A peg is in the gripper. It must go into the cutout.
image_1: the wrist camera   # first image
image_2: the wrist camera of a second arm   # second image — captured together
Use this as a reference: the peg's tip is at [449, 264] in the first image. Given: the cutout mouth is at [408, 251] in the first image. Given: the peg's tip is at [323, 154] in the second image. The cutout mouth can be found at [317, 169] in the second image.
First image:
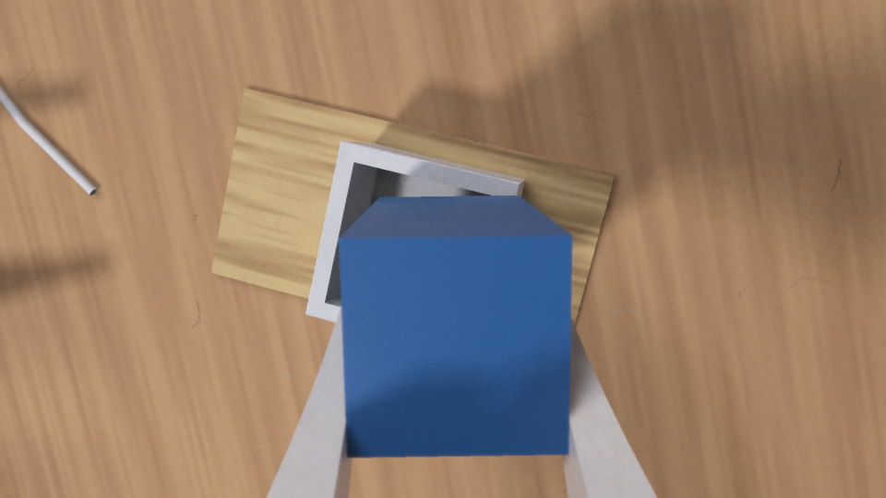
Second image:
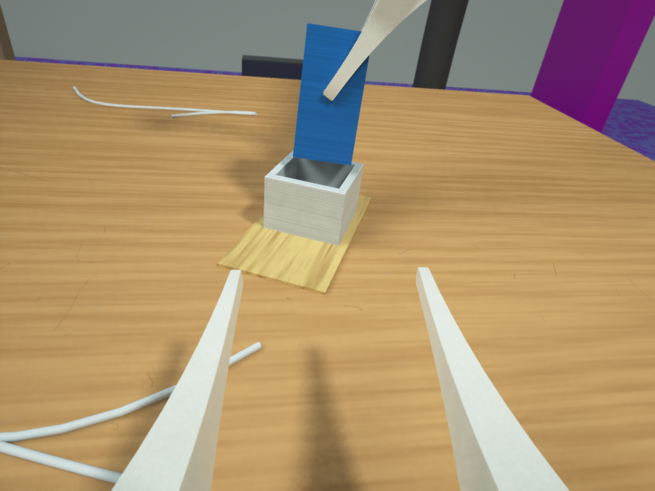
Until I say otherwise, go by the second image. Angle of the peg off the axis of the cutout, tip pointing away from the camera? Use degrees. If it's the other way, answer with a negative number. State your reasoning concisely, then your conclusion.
If it were straight, the peg would be seen about 69° from end-on
It's seen about 78° from end-on
Its back end leans 78 - 69 = 9° away from the camera, so its tip points toward the camera
Answer: -9
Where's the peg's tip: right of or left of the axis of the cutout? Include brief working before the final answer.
Tip at [323, 154], cutout at [317, 169]
Gap along the axis ≈ 5.6 mm
Pushed straight in, it lands at [322, 162]
Its miss has a component of 4.6 px right
Scale that way ≈ 1.5 px/mm
Offset = 4.6 / 1.5 = 3.1 mm
Answer: Right
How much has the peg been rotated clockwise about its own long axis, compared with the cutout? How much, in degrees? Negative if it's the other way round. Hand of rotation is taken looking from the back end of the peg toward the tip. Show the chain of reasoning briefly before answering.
Across its tip, its midline runs from [295, 150] to [350, 158]
Matched to the cutout, that would run from [296, 149] to [349, 160]
So it's rolled about 14° counterclockwise
Answer: -14
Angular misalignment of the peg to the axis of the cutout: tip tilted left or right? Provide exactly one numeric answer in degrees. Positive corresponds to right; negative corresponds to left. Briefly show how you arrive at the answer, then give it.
Tip at [323, 154]
50 mm back along its center line: [333, 75]
If it were straight, that would be at [330, 76]
The difference has a component of 3.1 px right
At about 1.62 px/mm, that's 3.1 / 1.62 = 1.9 mm
Its back end leans asin(1.9 / 50) = 2° that way, so its tip points left
Answer: -2
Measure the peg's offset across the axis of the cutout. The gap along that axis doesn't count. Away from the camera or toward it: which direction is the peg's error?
Away from the camera.
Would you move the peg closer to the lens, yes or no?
Yes
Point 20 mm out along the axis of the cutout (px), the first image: [393, 261]
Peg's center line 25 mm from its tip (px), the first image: [451, 284]
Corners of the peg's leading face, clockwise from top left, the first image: [379, 197], [518, 195], [518, 330], [383, 332]
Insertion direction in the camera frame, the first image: [0.15, -0.13, 0.98]
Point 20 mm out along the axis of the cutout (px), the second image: [319, 140]
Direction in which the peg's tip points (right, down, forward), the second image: [-0.14, 0.90, 0.42]
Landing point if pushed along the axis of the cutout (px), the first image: [452, 261]
